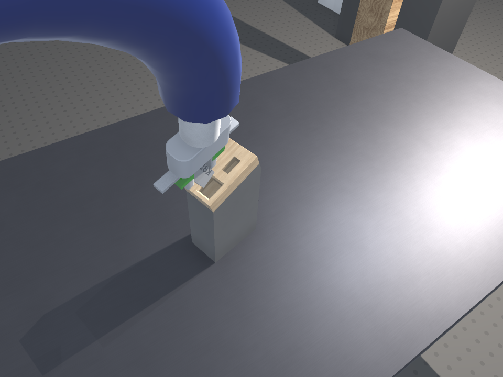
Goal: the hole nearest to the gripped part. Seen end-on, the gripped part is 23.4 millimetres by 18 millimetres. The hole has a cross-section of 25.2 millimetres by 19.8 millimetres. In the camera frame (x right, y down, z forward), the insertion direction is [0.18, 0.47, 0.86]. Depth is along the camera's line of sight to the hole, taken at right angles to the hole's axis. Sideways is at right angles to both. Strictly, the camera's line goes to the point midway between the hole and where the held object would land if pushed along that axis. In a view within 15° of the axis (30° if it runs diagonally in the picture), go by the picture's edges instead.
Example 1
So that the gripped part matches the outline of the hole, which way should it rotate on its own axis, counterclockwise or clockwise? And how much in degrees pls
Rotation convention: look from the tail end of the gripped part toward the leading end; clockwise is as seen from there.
Clockwise, 3°
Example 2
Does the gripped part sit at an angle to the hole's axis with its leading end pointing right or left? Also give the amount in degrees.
Right, 17°
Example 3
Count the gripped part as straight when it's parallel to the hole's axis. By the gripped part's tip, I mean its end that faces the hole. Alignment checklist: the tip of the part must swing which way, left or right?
left
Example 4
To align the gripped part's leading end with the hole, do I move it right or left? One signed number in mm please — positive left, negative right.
0.7
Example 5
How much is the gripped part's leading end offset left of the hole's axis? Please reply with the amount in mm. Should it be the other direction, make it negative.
-0.7
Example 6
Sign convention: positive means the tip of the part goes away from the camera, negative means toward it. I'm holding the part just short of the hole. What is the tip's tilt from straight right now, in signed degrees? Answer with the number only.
-11
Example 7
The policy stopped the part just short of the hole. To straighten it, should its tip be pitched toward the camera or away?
Its tip should be pitched away from the camera.
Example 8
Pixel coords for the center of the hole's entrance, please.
[209, 187]
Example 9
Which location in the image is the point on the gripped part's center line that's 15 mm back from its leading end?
[197, 171]
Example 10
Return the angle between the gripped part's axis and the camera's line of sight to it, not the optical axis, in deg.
48°
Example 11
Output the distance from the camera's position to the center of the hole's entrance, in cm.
50.2 cm
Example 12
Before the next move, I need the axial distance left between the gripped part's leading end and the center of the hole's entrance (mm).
25.9 mm
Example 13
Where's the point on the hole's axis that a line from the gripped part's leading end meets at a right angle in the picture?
[204, 176]
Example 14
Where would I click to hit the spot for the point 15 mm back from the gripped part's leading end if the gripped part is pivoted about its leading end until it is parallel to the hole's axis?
[201, 171]
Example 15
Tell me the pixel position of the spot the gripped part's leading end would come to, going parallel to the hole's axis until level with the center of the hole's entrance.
[210, 187]
